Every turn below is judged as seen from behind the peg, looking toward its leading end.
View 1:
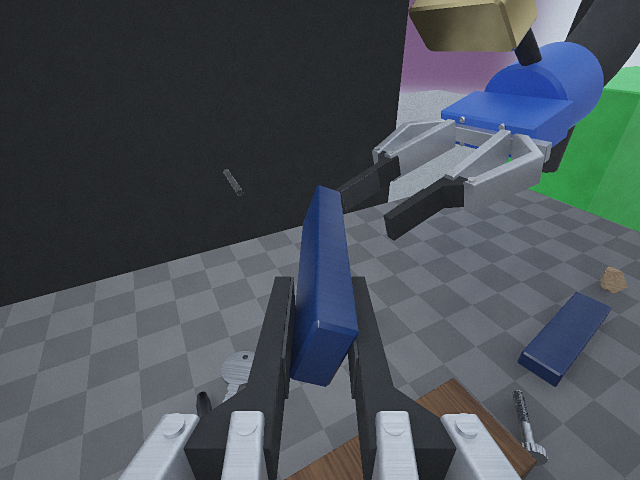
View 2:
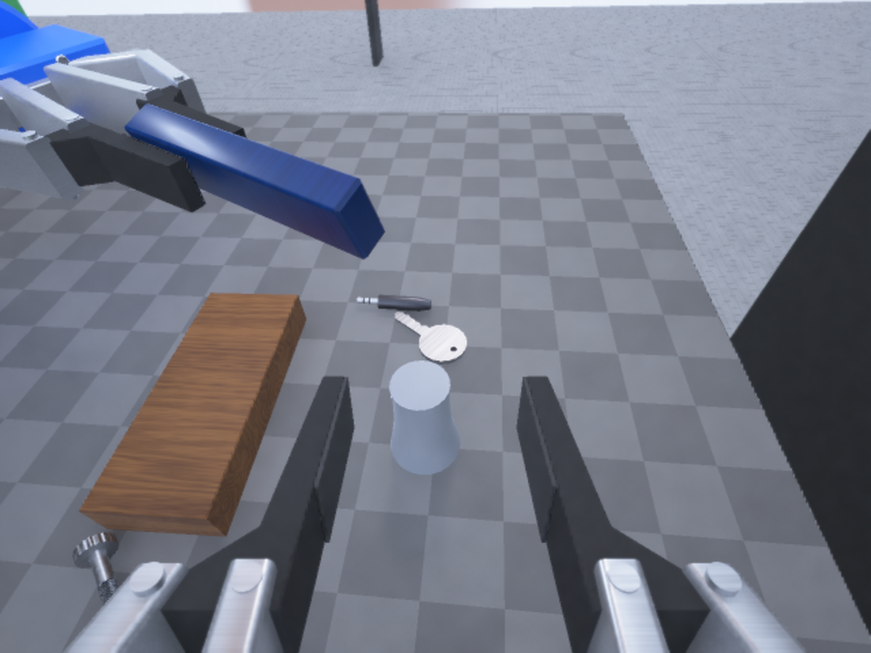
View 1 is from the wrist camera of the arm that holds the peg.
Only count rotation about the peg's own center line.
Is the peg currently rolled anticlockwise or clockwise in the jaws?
clockwise
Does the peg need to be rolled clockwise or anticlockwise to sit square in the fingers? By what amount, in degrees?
19 degrees anticlockwise
